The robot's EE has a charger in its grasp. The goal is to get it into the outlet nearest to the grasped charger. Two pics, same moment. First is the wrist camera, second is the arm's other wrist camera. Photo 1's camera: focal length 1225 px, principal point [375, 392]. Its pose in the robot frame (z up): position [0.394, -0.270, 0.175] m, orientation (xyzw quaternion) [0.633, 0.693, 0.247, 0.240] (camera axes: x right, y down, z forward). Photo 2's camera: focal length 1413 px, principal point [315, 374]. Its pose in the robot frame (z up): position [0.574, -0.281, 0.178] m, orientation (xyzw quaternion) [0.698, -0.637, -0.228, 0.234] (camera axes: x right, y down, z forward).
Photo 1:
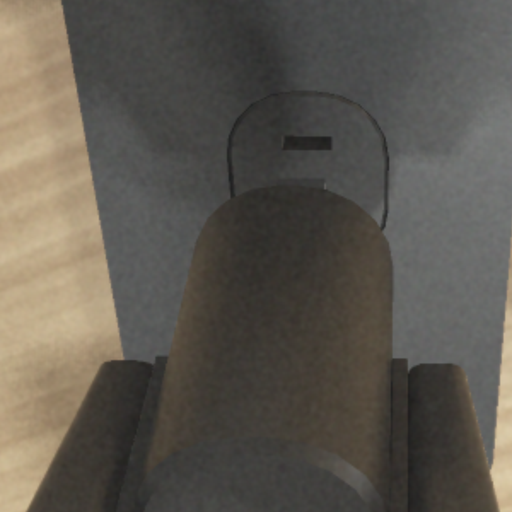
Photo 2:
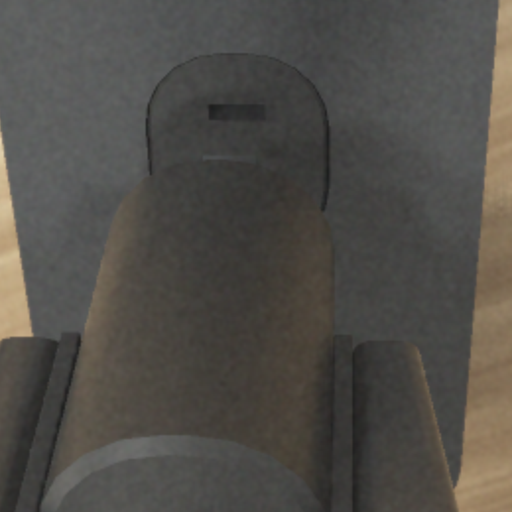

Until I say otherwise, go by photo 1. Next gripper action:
It's lined up and straight, so slide it straight in.
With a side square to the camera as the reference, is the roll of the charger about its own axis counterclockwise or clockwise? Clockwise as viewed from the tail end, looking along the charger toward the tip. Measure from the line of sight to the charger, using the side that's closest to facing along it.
counterclockwise
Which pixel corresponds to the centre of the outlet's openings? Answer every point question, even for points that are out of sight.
[308, 182]
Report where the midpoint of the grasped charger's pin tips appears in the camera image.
[303, 222]
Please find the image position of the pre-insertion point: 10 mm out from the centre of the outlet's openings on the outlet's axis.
[304, 220]
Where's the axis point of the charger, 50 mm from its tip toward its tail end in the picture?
[272, 479]
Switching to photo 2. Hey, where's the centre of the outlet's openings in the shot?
[238, 158]
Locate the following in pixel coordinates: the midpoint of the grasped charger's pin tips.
[233, 206]
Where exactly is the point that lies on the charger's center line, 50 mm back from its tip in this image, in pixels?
[197, 490]
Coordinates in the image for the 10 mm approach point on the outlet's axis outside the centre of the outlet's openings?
[233, 199]
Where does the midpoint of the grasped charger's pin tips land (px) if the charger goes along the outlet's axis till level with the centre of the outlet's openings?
[238, 160]
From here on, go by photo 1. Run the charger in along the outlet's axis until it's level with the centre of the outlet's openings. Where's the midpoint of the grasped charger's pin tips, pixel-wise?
[308, 181]
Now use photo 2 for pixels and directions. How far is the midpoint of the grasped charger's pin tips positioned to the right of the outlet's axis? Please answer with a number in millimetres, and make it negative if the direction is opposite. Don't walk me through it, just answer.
0
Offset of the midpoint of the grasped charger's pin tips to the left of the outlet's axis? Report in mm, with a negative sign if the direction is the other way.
0
